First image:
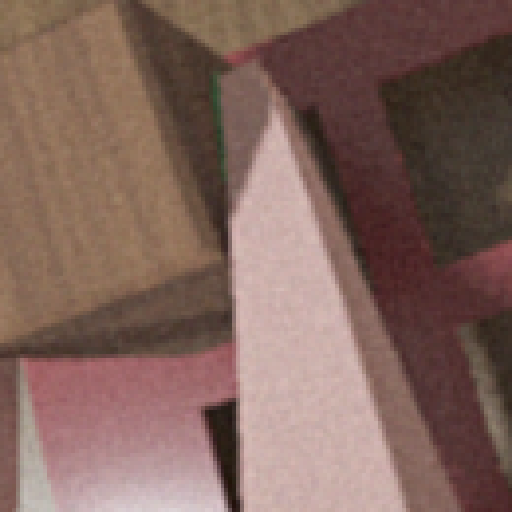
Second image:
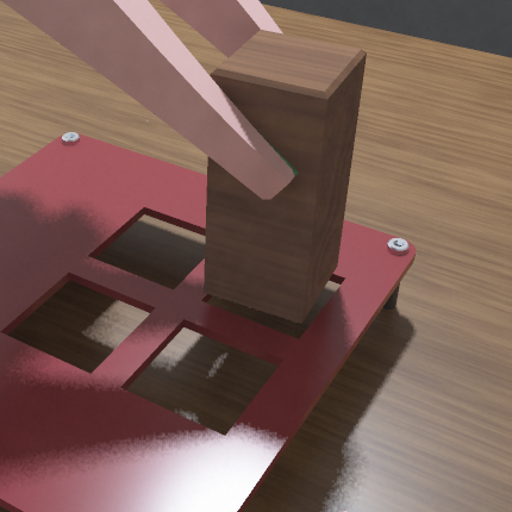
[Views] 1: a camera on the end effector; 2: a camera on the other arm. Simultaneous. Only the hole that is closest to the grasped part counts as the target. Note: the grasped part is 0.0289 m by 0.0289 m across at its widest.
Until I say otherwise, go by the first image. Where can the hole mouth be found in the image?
(251, 229)

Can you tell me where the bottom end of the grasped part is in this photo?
(249, 234)

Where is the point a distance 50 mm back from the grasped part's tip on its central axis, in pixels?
(110, 196)

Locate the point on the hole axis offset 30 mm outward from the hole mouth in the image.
(186, 206)

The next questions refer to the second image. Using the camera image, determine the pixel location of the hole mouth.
(274, 289)

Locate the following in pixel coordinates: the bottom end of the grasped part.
(271, 282)

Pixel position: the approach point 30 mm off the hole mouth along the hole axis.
(280, 201)

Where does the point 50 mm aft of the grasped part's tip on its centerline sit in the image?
(285, 124)

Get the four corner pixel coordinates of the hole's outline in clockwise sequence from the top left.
(252, 245), (345, 278), (299, 339), (201, 300)

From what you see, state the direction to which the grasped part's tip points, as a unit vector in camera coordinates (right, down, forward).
[-0.01, 0.81, 0.59]

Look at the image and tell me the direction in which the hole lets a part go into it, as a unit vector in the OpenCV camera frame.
[0.01, 0.79, 0.61]

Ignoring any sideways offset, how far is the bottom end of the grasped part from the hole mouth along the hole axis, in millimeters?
2 mm

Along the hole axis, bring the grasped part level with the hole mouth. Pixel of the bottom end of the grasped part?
(271, 287)

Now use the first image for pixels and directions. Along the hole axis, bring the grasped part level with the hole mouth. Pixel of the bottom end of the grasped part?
(253, 235)

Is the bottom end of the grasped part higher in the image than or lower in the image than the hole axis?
Lower

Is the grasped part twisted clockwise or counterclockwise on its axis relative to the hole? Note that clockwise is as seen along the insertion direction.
Counterclockwise

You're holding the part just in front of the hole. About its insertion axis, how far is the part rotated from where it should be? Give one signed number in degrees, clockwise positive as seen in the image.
-5°

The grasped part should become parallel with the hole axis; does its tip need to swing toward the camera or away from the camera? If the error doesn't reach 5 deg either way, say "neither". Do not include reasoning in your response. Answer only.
neither

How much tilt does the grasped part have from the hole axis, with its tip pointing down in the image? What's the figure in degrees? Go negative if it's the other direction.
-1
